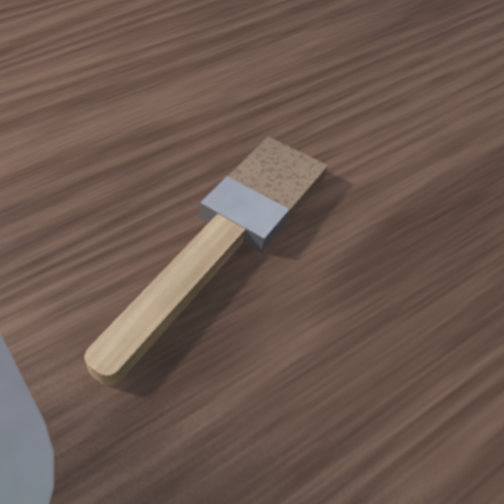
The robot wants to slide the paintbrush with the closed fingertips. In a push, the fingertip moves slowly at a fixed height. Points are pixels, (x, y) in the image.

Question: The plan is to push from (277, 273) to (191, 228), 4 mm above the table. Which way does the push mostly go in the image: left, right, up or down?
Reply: left

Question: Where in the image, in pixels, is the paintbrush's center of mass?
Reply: (227, 231)

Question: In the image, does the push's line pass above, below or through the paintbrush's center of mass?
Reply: Below it

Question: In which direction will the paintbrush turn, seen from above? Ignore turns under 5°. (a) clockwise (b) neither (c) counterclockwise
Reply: a
